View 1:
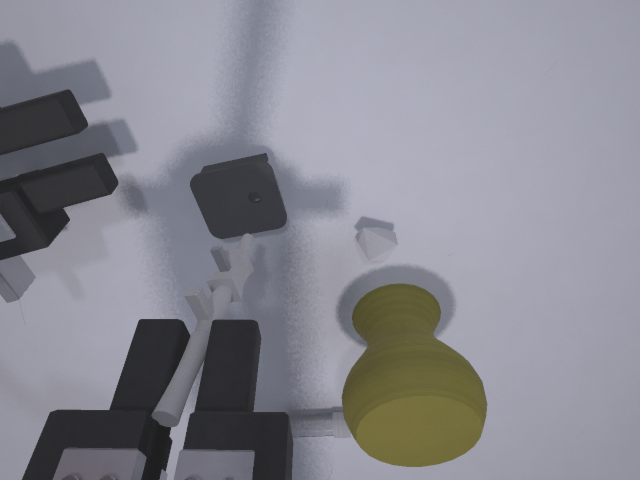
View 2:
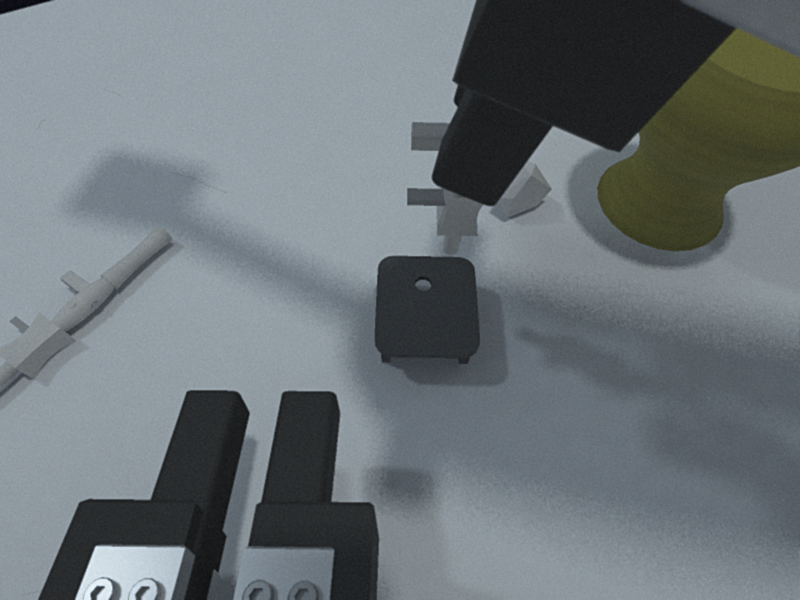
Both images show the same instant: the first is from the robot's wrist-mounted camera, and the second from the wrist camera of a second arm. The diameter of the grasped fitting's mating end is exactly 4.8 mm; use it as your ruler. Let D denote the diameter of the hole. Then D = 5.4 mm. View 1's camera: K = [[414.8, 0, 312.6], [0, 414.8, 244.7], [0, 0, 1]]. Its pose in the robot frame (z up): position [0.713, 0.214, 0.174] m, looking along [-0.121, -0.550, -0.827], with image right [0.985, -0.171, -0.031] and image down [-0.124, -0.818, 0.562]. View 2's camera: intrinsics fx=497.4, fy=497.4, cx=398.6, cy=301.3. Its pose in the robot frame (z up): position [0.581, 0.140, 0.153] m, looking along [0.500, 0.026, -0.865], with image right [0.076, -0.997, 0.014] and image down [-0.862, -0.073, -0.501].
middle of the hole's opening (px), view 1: (254, 197)
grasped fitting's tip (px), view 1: (248, 238)
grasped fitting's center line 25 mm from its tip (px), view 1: (229, 279)
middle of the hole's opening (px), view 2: (423, 283)
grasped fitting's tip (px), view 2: (450, 248)
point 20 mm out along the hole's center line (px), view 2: (427, 247)
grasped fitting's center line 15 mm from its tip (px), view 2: (457, 219)
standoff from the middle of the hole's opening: 2.16 cm
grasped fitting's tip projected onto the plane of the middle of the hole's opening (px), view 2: (443, 287)
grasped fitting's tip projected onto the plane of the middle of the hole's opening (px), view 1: (256, 211)

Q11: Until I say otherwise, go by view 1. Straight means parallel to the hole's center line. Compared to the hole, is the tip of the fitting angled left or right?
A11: Right.

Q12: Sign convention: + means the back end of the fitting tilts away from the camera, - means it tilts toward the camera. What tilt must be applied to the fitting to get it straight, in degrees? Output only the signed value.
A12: -4

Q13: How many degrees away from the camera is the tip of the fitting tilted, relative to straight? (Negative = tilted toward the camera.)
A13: -4°

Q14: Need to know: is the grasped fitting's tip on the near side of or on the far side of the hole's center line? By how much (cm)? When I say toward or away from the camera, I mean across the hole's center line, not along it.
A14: 0.63 cm to the far side

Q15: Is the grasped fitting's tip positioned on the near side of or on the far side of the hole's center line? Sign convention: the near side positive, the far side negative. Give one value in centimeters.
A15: -0.63

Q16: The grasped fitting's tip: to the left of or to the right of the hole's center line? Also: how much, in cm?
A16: 0.23 cm right

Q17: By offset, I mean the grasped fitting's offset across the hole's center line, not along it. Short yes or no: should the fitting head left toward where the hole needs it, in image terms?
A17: Yes

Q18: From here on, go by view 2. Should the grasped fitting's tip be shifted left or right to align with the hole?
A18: left
